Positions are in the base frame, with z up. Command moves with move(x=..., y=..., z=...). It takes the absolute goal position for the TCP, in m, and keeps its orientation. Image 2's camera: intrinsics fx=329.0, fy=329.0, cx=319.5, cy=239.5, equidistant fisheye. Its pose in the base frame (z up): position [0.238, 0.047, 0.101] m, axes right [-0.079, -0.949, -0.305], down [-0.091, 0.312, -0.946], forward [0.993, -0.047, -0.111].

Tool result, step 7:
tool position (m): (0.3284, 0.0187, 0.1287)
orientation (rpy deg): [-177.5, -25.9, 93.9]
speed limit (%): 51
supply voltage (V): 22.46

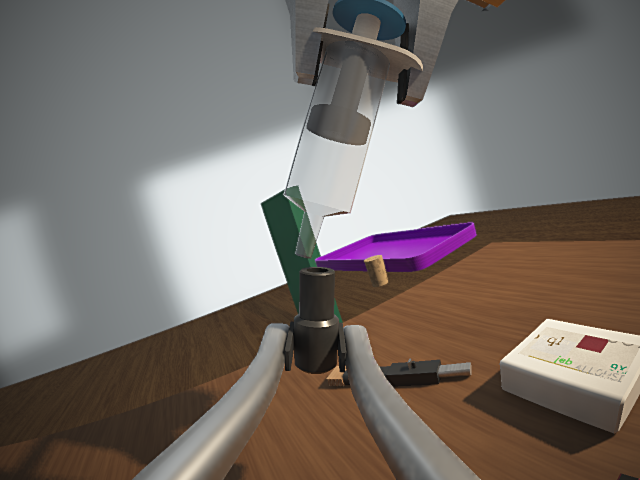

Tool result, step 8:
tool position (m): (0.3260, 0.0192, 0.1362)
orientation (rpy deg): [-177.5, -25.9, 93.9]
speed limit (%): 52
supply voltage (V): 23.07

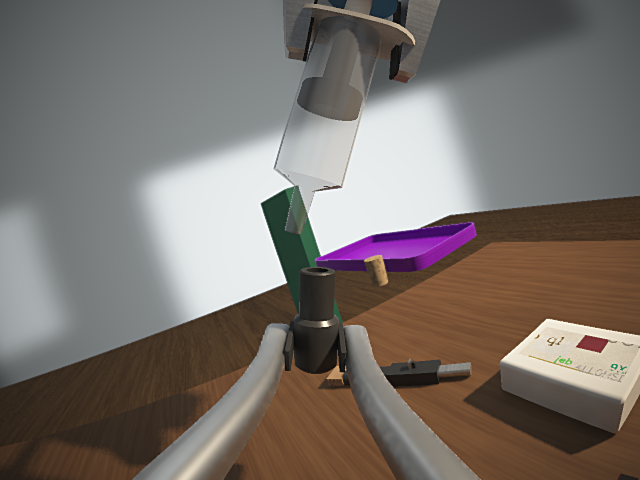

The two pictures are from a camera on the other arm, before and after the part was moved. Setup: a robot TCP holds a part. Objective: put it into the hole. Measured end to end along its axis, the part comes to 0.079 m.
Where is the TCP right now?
(0.3260, 0.0192, 0.1362)

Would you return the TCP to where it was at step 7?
move(x=0.3284, y=0.0187, z=0.1287)
